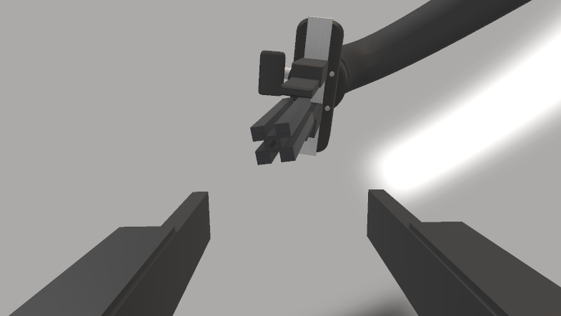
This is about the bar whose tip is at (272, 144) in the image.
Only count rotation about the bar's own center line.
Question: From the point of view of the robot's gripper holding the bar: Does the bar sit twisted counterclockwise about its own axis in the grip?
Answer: no

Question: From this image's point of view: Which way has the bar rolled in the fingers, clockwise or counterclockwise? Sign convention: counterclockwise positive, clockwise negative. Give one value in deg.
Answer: 15

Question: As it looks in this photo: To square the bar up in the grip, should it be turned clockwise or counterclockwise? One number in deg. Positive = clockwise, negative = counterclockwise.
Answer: 15

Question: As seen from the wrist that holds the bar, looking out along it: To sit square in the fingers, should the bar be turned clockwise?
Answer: no
